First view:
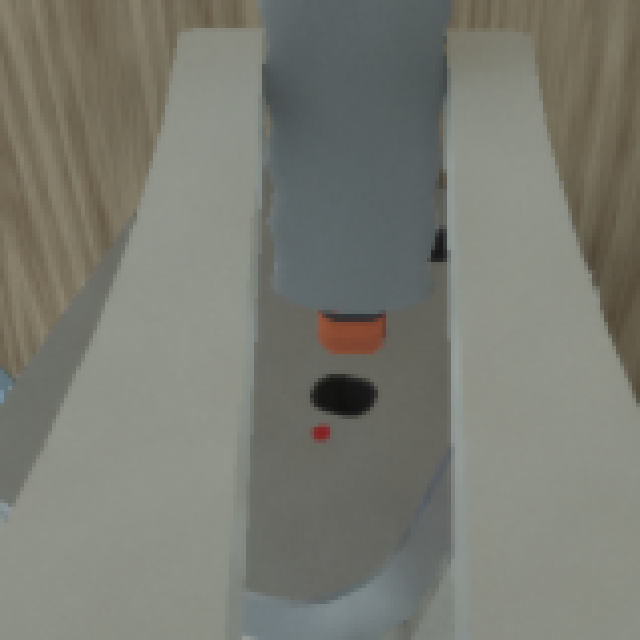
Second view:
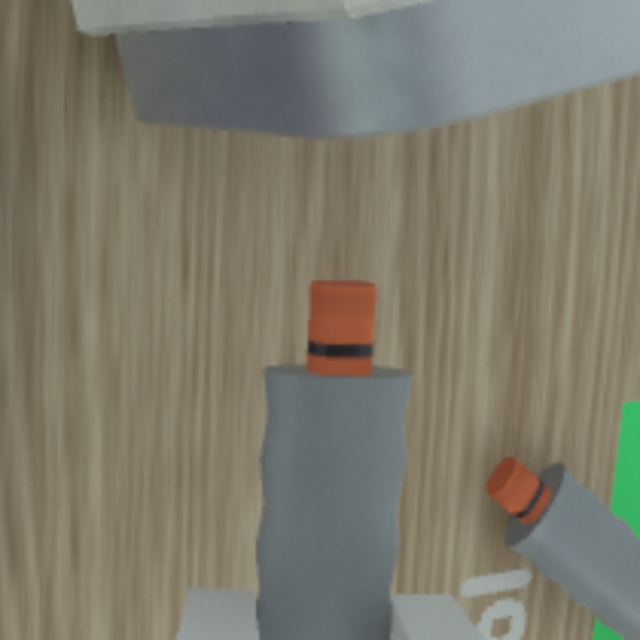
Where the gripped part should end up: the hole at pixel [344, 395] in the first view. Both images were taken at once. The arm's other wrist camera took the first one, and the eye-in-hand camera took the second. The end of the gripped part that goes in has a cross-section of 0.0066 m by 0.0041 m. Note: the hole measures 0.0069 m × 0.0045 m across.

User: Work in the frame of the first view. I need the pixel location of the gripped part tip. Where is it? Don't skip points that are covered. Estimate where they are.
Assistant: [351, 337]
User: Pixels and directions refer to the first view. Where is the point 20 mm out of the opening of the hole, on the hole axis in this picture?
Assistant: [297, 273]
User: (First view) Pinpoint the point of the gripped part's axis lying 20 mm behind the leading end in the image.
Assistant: [353, 212]
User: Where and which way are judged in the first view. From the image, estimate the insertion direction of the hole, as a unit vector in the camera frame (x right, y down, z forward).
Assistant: [0.25, 0.72, 0.64]
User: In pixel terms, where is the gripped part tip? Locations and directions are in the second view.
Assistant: [343, 283]
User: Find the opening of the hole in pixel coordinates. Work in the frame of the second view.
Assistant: [353, 98]
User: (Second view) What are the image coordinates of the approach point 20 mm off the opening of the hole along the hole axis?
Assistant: [387, 287]
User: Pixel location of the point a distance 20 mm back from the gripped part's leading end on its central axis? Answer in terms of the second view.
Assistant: [332, 477]
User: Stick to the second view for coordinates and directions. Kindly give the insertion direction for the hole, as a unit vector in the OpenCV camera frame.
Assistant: [-0.22, -0.90, -0.36]
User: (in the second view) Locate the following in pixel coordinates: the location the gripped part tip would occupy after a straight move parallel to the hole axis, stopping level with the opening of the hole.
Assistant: [311, 116]
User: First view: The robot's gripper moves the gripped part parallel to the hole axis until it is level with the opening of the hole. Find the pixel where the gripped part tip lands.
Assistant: [388, 438]
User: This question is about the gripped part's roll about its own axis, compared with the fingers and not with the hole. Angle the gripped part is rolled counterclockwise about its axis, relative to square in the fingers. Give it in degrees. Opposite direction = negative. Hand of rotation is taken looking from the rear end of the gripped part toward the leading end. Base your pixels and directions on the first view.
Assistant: -2
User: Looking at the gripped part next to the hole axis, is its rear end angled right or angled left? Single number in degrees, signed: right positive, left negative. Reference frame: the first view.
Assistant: 11
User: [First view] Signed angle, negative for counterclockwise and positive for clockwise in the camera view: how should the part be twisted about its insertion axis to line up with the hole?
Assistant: 23°
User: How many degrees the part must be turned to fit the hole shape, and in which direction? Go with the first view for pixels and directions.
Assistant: 23° clockwise
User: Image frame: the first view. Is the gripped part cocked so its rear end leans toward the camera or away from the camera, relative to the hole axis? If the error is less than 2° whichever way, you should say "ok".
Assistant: toward
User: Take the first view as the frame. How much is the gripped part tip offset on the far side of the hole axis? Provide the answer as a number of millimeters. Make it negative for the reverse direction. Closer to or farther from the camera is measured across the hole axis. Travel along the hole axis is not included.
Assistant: -8
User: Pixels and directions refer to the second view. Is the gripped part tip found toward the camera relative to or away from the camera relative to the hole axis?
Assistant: toward
